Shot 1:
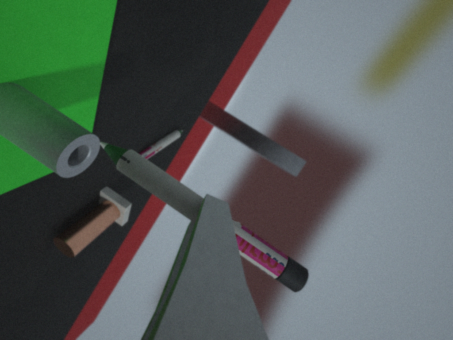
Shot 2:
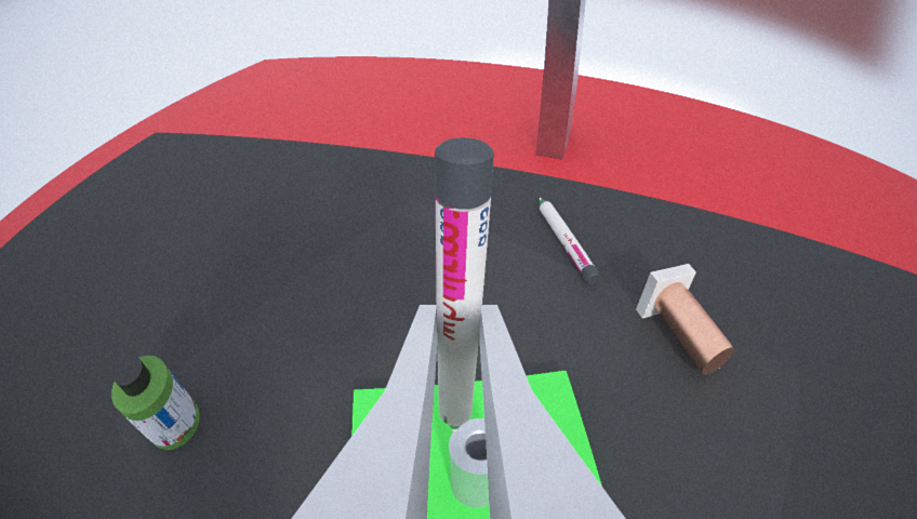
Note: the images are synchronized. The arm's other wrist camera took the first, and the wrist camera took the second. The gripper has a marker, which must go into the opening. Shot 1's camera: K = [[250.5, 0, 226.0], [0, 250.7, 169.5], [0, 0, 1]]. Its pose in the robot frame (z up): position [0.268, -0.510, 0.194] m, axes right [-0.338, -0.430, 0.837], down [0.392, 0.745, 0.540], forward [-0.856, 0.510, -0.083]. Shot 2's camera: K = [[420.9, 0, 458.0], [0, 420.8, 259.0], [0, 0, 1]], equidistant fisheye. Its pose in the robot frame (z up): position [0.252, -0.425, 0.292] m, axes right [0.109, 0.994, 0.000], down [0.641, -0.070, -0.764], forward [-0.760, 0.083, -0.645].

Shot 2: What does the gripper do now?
Shift the marker 12.4 mm right and 4.6 mm towards the camera. Then guide it straight in.
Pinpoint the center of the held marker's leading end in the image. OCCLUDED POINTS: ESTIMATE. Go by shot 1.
(100, 142)
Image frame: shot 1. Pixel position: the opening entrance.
(79, 156)
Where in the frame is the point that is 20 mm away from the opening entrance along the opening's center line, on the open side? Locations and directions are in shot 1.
(107, 174)
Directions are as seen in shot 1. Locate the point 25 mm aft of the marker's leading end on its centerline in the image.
(135, 166)
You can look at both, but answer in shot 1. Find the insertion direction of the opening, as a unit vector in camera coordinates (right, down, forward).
[-0.84, -0.54, 0.08]
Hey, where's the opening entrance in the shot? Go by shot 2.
(480, 445)
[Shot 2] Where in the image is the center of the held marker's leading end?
(454, 430)
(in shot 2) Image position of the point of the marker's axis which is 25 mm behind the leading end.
(455, 403)
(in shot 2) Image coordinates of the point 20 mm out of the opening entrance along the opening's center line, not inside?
(482, 426)
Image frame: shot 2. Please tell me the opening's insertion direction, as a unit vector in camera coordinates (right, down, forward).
[0.00, 0.76, 0.64]
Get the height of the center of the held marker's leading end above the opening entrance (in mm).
6.4
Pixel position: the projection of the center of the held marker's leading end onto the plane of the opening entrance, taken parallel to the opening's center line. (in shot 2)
(454, 436)
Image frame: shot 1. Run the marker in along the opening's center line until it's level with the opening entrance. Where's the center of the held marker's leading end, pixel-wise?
(91, 136)
